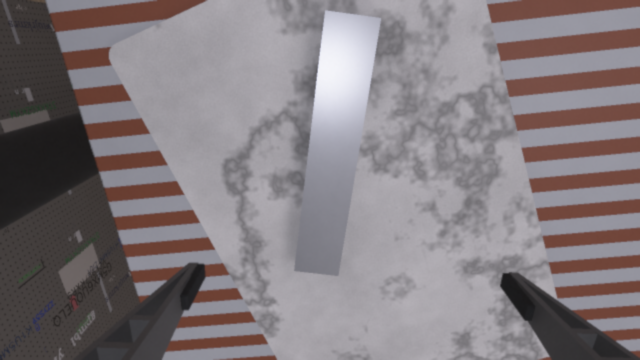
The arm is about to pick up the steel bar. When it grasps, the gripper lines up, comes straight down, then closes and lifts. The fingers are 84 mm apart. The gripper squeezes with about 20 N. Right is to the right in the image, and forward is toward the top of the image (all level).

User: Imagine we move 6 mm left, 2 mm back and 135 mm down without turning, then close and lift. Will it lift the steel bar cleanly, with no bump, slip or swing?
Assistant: Yes.
